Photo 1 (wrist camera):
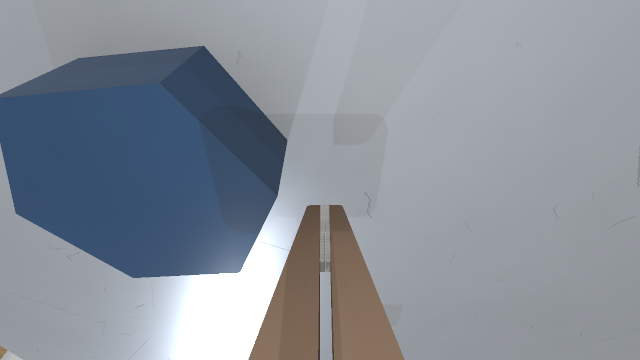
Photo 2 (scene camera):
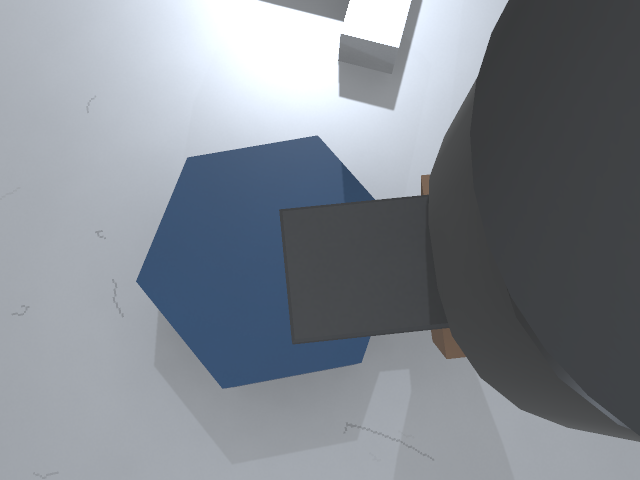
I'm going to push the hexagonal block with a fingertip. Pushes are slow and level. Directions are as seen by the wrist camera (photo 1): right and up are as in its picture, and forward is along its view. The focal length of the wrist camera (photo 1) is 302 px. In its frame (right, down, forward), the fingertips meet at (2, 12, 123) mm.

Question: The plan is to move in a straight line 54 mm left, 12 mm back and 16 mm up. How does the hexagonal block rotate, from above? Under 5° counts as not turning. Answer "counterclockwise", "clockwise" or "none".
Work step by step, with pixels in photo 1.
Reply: The push goes from (324, 209) to (178, 170).
In photo 1, it goes mostly left.
The center of mass is at (165, 173). Projected to the push's height, it's at (169, 167).
The push's line passes through the center of mass.
Pushing left, through the center of mass, slides it with almost no turn.
Answer: none

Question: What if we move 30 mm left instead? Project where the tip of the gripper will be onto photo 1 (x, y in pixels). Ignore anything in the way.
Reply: (251, 209)

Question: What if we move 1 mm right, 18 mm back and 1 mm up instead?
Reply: (329, 210)

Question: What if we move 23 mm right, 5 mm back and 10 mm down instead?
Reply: (383, 235)

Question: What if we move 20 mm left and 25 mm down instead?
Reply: (274, 270)

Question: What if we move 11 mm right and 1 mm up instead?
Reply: (351, 206)
